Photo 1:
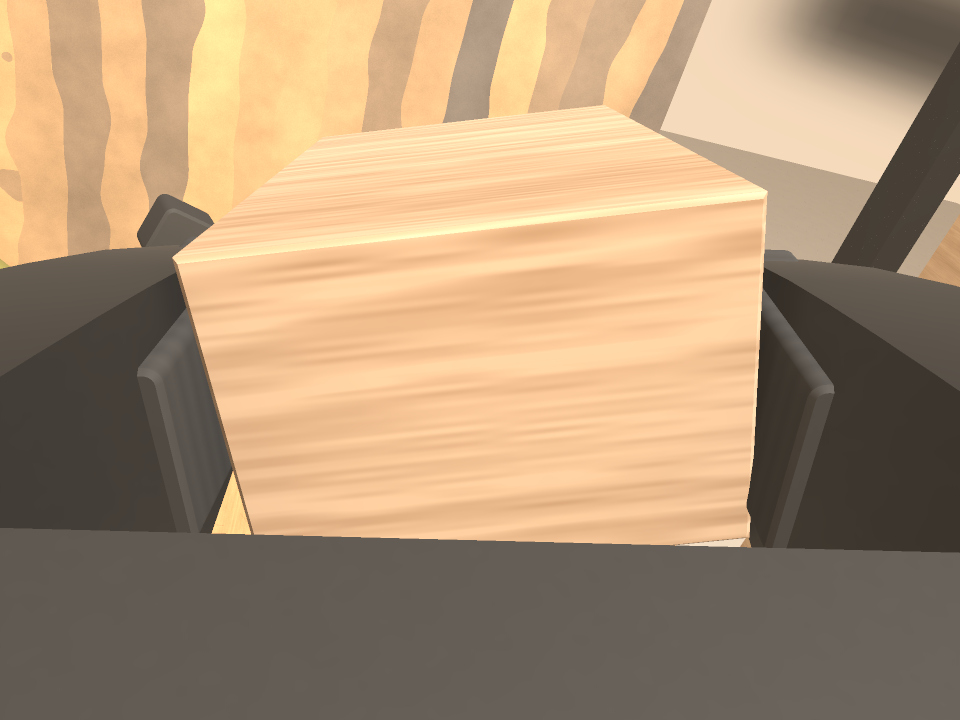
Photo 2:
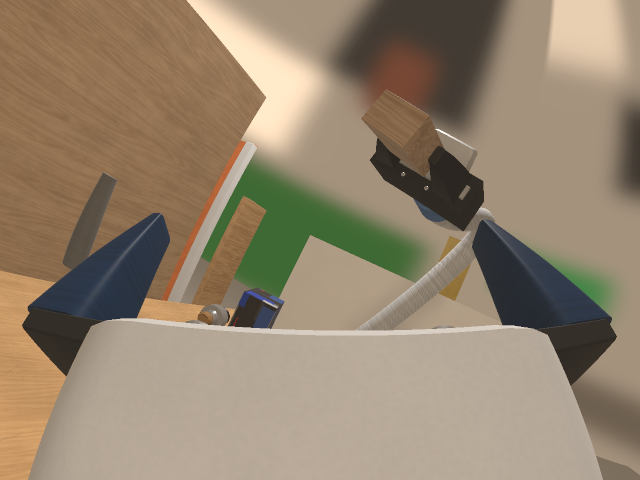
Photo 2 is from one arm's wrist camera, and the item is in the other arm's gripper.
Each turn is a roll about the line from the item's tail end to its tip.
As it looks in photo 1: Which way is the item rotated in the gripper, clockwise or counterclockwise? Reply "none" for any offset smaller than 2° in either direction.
Counterclockwise
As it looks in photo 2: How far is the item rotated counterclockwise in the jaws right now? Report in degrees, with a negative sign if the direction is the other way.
-7
